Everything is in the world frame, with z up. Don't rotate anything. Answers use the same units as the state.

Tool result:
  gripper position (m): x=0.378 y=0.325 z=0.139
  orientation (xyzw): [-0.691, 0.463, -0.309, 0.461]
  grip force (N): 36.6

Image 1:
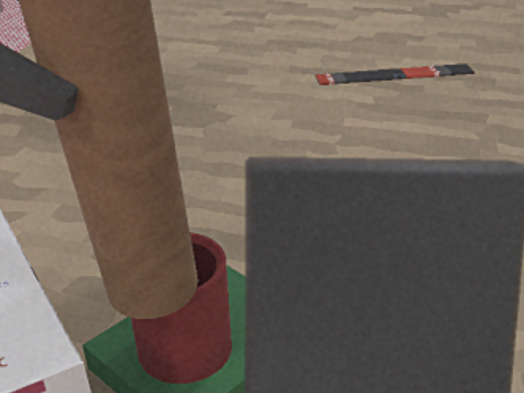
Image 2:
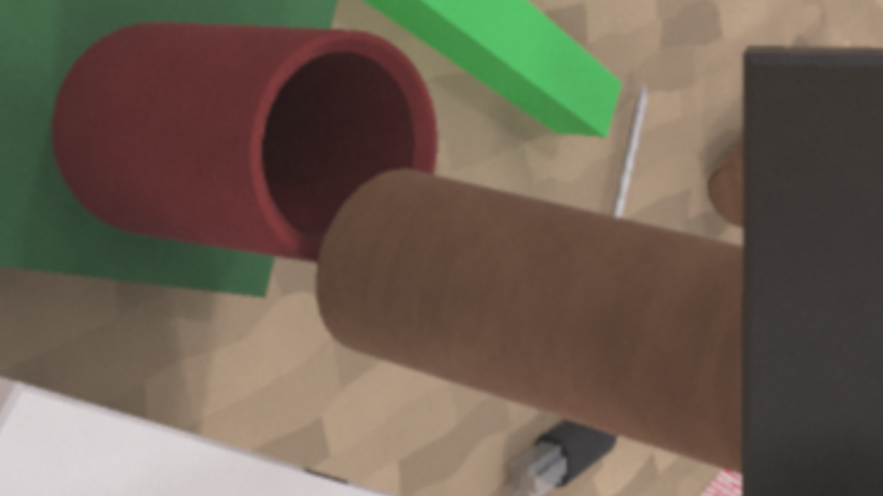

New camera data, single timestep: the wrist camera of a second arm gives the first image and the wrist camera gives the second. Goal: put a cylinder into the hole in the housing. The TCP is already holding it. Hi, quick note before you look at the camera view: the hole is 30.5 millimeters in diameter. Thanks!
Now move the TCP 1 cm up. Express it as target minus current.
x=0.000 y=0.000 z=0.010

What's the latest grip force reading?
36.6 N

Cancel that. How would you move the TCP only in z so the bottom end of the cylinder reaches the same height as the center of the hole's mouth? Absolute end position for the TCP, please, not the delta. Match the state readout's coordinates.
x=0.378 y=0.325 z=0.137
